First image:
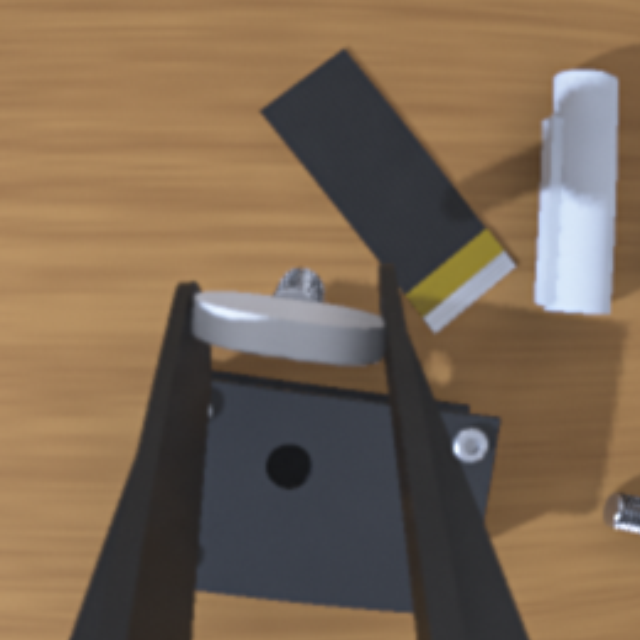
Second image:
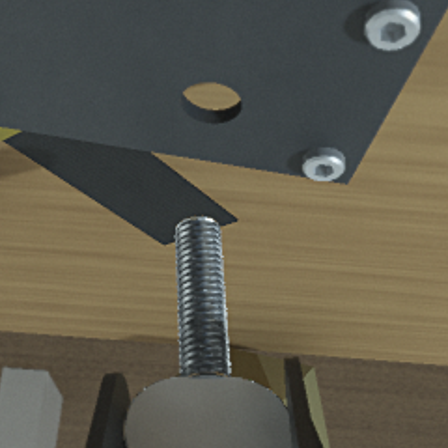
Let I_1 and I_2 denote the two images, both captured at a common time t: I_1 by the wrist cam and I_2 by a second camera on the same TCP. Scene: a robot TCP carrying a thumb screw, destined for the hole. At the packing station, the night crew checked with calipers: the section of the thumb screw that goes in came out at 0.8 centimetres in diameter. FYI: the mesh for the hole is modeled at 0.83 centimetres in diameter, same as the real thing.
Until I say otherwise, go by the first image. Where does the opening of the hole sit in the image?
[289, 466]
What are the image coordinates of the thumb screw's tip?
[301, 290]
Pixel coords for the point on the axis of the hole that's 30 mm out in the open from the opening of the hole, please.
[305, 504]
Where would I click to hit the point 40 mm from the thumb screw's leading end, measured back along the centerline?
[288, 329]
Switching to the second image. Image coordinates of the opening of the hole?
[211, 103]
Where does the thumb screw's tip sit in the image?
[197, 229]
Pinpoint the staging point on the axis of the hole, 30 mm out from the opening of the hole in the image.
[190, 308]
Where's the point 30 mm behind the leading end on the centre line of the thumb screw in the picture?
[206, 386]
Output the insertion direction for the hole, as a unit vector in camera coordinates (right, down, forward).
[0.07, -0.94, 0.32]
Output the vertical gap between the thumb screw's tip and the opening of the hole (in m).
0.0013 m
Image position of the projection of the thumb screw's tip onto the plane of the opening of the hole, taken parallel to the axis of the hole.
[198, 222]
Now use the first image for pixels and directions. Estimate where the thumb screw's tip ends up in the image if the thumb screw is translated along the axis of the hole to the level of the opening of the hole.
[300, 290]
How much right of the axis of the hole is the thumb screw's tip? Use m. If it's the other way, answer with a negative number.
0.0021
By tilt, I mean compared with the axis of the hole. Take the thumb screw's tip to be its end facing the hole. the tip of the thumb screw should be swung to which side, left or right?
left
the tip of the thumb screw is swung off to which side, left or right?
right
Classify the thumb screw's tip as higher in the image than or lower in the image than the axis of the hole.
higher
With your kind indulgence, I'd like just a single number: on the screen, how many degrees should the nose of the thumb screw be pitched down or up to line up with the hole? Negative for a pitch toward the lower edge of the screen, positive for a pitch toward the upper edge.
-8°
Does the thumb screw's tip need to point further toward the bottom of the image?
Yes
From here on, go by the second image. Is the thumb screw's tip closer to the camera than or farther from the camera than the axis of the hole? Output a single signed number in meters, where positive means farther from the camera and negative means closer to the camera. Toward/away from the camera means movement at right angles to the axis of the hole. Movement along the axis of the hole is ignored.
0.0312
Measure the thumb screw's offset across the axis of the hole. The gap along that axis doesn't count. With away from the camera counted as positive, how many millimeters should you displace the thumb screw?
-31.2 mm
